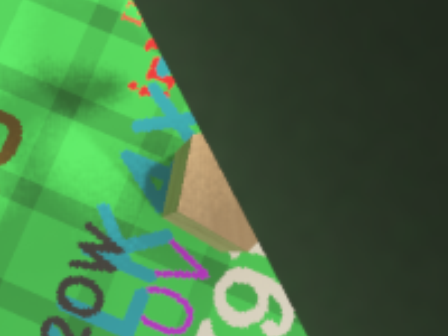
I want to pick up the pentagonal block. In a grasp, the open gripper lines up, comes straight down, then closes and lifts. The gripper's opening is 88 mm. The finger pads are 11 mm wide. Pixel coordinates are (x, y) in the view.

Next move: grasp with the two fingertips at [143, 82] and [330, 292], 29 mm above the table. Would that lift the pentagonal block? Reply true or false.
true
